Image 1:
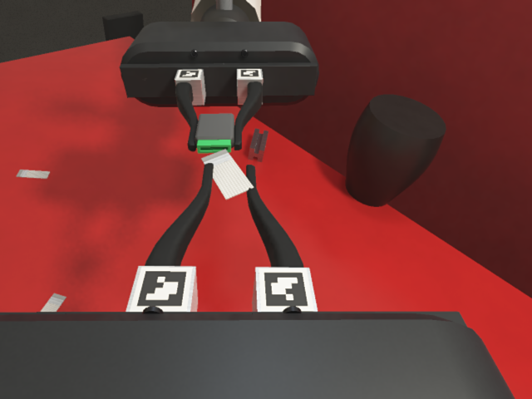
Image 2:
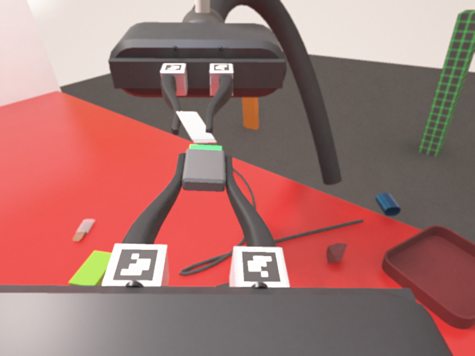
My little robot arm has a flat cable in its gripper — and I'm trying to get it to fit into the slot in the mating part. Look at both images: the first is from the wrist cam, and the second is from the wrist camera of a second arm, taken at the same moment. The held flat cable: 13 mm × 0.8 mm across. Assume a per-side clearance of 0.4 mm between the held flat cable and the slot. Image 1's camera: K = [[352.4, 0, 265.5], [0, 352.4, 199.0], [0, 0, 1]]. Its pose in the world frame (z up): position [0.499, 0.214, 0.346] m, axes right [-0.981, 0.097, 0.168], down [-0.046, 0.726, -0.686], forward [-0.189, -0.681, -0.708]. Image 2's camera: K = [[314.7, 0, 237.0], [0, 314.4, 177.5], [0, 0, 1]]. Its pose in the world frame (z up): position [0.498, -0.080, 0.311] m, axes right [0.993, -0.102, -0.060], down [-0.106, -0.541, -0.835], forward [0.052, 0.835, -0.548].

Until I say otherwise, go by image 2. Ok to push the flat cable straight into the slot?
Not yet. Swing the flat cable's tail end 21.9° to the right and 2.5° away from the viewer, pivoting on its leading end. Twist it 9.5° clockwise, as seen from its tail end. Then slide it straight in.
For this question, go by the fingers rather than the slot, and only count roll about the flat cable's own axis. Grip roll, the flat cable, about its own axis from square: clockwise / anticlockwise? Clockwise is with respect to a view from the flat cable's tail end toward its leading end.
Anticlockwise
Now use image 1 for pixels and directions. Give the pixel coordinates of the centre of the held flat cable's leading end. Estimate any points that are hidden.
(213,154)
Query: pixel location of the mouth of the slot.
(214,149)
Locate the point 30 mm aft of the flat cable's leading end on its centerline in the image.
(235,187)
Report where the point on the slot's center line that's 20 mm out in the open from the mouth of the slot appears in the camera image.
(211,172)
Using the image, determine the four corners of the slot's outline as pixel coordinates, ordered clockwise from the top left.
(200,148), (227,147), (227,150), (200,150)
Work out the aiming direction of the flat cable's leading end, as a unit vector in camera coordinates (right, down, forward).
[-0.43, -0.57, 0.71]
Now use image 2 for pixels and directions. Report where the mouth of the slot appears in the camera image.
(205,148)
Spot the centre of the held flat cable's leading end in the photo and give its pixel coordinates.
(205,143)
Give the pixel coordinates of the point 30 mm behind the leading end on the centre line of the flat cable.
(188,116)
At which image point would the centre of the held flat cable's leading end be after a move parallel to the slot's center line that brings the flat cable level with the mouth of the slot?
(205,148)
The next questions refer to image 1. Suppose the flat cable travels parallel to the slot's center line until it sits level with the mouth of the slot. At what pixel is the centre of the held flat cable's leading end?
(214,148)
